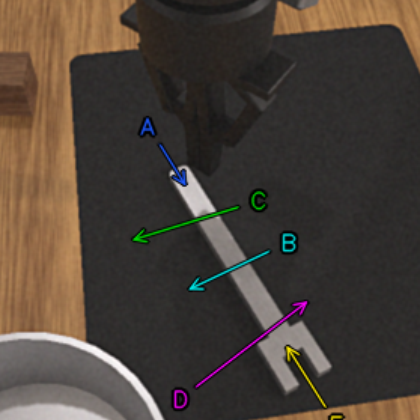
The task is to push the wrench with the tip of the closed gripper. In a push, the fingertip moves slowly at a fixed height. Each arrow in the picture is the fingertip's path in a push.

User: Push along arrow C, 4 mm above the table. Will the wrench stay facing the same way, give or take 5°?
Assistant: No.
